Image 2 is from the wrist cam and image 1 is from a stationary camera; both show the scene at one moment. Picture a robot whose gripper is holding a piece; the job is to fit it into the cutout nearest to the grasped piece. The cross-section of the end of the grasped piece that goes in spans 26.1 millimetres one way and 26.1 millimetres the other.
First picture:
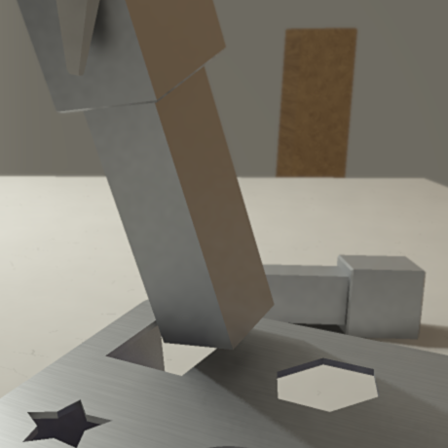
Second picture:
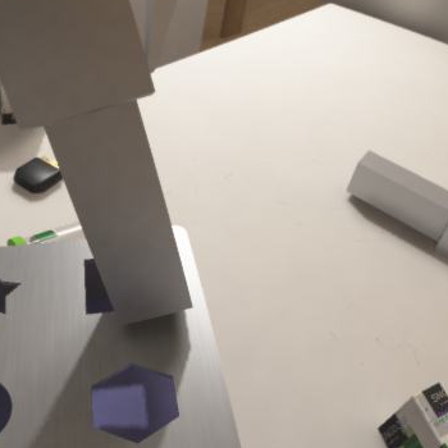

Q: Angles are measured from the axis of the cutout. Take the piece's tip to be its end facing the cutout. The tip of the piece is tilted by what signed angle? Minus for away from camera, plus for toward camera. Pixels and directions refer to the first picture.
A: -2.5°
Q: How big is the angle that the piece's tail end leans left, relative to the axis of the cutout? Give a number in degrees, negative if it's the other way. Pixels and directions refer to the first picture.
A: 11.4
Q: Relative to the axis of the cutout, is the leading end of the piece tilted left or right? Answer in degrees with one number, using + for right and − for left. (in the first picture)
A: 11.4
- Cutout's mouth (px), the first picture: (168, 346)
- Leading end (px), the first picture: (218, 323)
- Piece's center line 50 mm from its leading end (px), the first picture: (174, 185)
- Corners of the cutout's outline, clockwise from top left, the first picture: (105, 356), (156, 319), (232, 335), (181, 375)
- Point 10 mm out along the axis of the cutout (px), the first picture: (165, 318)
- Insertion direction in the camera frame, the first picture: [0.17, 0.90, 0.39]
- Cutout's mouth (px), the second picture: (121, 281)
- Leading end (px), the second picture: (152, 292)
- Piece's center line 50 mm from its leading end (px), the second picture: (118, 185)
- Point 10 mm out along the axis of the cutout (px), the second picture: (119, 265)
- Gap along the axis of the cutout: 6 mm
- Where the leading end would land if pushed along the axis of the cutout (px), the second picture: (153, 301)
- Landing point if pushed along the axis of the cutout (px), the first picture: (219, 339)
